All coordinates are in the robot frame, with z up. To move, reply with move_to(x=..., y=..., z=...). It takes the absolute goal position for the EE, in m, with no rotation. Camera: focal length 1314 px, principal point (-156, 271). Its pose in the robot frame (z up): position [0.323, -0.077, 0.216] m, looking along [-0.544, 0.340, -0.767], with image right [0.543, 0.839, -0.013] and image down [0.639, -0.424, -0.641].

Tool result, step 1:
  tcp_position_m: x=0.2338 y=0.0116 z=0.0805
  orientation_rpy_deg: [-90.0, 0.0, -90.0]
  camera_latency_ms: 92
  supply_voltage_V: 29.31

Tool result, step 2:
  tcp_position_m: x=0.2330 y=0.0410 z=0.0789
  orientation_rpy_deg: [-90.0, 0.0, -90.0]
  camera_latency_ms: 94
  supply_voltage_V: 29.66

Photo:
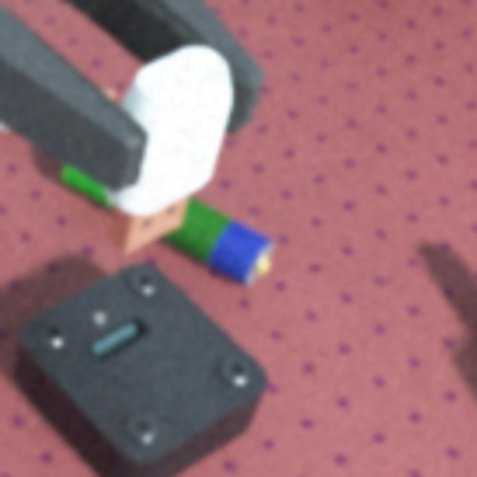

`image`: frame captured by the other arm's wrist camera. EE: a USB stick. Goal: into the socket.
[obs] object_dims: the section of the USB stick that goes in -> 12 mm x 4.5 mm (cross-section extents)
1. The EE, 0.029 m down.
move_to(x=0.2330, y=0.0410, z=0.0499)
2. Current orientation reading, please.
[-90.0, 0.0, -90.0]
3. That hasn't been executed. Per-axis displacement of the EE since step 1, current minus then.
x=-0.0008 y=0.0294 z=-0.0016
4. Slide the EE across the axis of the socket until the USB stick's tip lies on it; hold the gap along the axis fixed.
move_to(x=0.2330, y=0.0410, z=0.0789)
